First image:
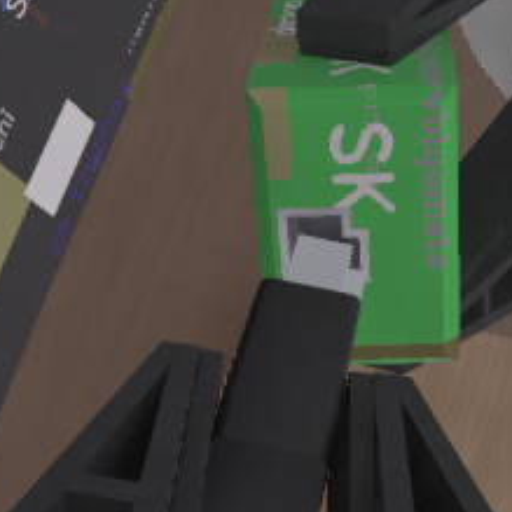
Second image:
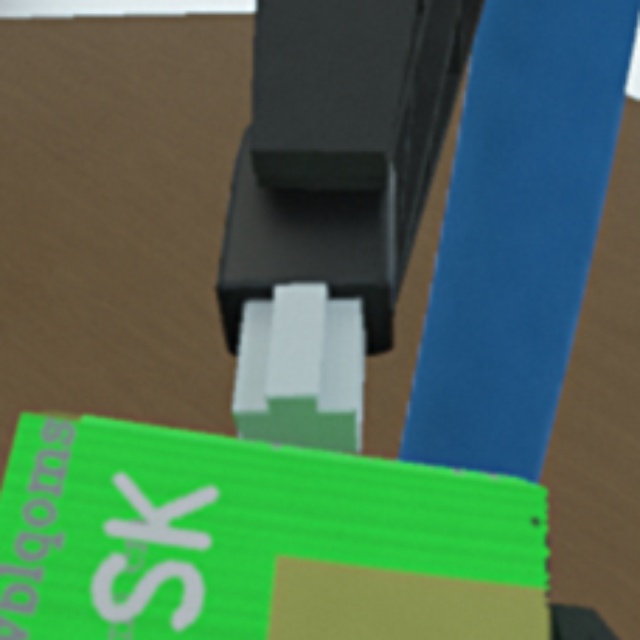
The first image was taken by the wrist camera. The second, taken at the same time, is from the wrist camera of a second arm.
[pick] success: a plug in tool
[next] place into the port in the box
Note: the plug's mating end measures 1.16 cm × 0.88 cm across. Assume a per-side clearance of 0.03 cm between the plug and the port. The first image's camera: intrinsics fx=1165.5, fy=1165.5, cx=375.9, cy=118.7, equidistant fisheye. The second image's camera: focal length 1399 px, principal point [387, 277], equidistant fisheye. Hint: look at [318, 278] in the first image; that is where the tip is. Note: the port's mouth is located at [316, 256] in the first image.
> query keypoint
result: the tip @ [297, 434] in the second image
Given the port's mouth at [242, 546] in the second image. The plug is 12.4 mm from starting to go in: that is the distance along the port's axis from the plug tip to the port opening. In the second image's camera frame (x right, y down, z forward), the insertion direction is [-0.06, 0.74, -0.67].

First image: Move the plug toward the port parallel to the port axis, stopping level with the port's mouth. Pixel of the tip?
[324, 231]
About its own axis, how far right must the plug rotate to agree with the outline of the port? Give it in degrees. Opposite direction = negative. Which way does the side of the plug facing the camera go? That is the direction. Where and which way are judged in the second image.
+12.3
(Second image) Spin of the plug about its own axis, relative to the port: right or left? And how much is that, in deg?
left, 12.3 deg
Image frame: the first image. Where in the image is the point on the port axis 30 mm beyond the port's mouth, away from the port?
[301, 385]
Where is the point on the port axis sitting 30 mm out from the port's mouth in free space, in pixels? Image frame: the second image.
[277, 298]
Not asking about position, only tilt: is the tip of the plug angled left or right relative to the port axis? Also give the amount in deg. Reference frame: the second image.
right, 1.7 deg
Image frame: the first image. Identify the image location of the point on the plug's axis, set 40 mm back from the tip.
[262, 498]
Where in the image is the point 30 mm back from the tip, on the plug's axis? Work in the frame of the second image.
[313, 225]
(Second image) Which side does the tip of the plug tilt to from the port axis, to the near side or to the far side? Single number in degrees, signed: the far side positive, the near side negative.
-4.7
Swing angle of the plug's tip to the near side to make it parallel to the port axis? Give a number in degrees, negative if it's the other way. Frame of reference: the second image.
-4.7
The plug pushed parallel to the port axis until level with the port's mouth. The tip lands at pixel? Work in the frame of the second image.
[284, 545]
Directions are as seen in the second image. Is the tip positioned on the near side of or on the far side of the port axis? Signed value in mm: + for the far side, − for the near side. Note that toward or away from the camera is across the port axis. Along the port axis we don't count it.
-1
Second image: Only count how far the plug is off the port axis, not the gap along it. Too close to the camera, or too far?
Too close.
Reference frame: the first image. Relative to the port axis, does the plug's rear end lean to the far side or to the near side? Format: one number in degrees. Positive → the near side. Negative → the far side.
-2.3
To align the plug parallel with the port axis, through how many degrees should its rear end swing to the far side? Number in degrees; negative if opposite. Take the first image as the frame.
-2.3
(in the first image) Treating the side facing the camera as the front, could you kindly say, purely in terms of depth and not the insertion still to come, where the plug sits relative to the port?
In front of it
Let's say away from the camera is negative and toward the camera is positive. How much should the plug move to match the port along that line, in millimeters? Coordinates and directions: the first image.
-4 mm
